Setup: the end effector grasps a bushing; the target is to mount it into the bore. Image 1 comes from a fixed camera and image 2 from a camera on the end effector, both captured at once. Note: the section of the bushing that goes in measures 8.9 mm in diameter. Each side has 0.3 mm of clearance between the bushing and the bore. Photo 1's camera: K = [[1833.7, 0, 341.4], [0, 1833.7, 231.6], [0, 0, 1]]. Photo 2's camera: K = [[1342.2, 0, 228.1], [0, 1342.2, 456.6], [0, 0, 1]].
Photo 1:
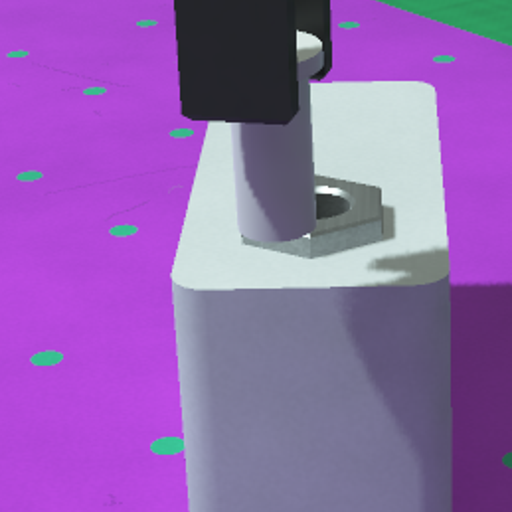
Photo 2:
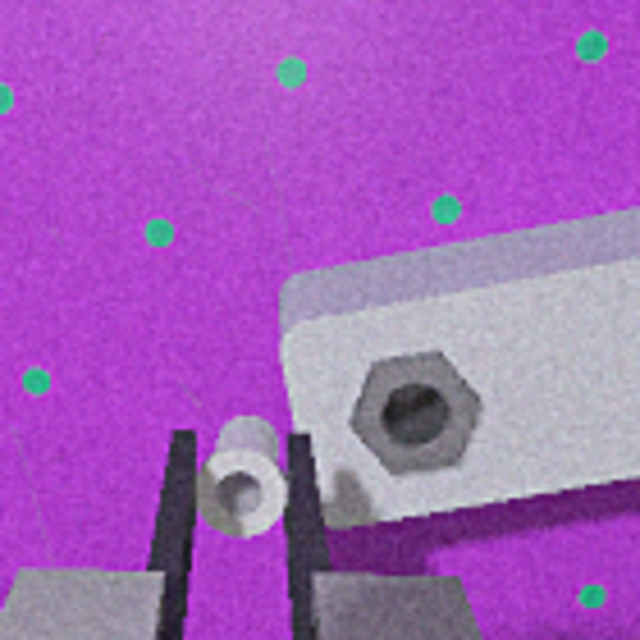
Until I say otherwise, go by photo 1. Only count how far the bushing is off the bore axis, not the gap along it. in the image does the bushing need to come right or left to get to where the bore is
right
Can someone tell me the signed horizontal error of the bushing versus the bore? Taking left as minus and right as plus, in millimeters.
-4.3 mm
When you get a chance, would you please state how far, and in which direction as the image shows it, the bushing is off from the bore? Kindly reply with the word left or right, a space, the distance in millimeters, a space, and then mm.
left 4.3 mm
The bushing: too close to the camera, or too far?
Too close
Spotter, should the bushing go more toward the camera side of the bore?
No
